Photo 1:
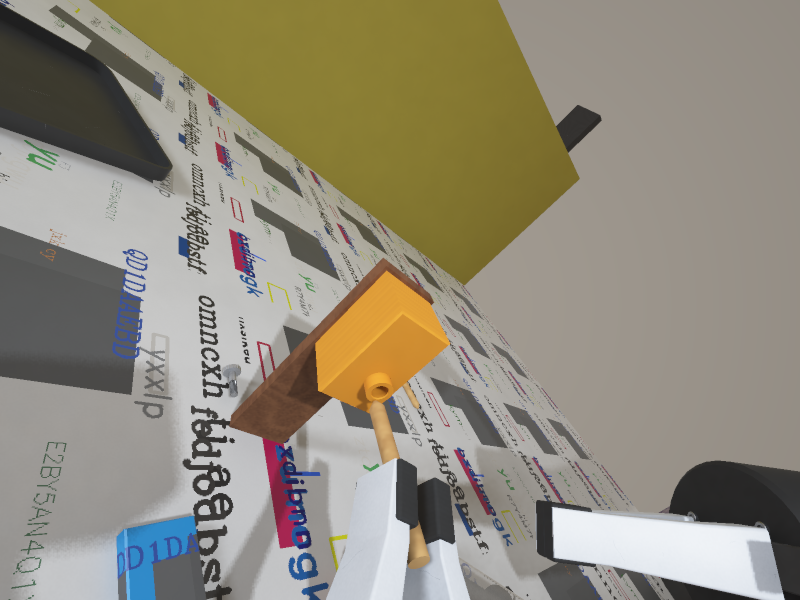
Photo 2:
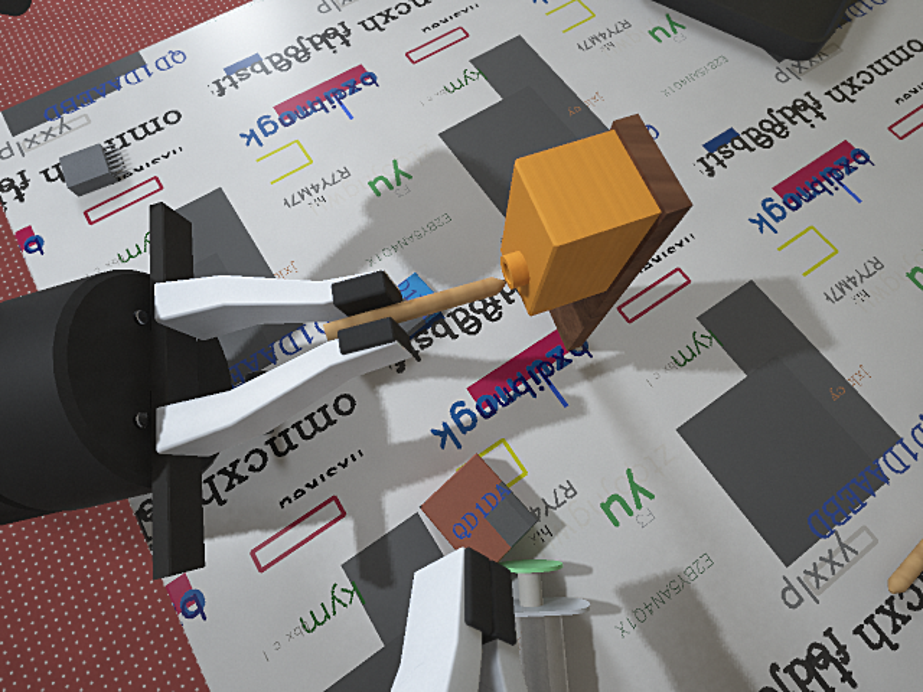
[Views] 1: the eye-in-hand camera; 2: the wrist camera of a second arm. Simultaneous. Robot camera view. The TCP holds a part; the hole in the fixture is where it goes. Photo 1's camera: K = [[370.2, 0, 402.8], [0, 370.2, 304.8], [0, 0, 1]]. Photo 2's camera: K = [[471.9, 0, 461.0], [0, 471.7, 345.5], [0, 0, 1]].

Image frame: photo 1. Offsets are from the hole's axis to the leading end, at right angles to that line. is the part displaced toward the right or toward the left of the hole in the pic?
toward the left

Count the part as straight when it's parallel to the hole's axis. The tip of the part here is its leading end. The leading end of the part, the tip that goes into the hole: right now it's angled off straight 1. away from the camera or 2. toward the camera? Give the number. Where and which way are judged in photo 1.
1

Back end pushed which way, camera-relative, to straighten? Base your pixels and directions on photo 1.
Away from the camera.

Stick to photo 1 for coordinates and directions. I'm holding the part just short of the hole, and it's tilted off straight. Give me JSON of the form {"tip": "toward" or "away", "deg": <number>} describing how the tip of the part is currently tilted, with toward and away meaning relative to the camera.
{"tip": "away", "deg": 3}

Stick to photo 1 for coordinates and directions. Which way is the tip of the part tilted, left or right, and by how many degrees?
Left, 2 degrees

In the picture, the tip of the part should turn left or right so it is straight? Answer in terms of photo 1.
right

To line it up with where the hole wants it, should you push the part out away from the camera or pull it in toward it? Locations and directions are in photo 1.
Pull in

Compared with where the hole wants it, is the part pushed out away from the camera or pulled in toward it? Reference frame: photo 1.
Pushed out

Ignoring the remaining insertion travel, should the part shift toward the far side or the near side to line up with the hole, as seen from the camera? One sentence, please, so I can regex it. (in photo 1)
It should shift toward the near side.
